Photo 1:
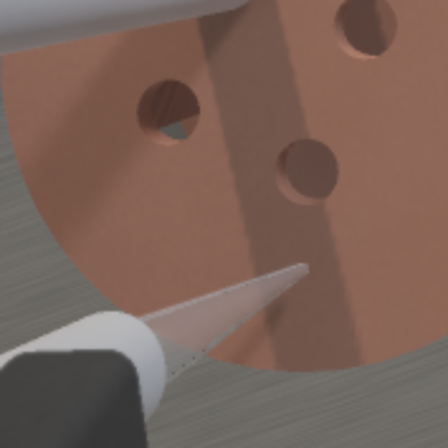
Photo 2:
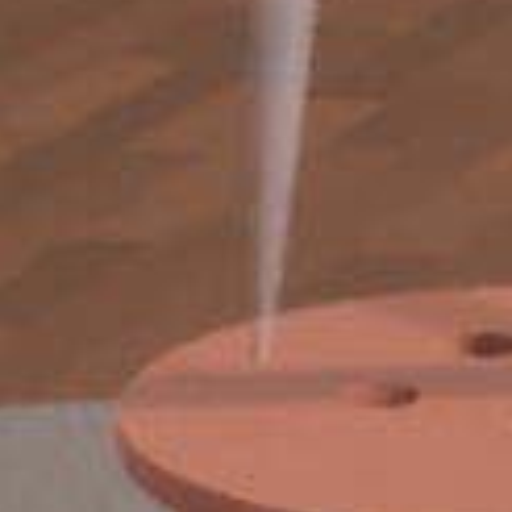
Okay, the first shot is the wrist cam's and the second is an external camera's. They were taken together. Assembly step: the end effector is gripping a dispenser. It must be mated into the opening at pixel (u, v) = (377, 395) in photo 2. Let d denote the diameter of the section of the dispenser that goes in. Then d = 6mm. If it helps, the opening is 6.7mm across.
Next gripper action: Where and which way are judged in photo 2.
Swing the dispenser's rear end 5° left, pivoting on its tip. Move the dispenser 8.9 mm right and 1.1 mm toward the camera. Then push it straight in.
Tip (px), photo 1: [303, 268]
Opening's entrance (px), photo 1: [306, 171]
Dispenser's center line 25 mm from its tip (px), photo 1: [178, 336]
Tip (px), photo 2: [260, 362]
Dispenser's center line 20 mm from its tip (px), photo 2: [275, 108]
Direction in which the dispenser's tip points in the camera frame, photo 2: [-0.05, 0.98, 0.18]
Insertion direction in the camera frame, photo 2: [0.04, 0.98, 0.19]
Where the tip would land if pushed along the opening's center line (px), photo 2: [261, 393]
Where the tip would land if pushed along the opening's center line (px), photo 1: [312, 261]
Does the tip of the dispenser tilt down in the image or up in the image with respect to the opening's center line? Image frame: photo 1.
Down
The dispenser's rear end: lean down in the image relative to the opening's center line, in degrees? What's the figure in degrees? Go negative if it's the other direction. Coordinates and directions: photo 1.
-5
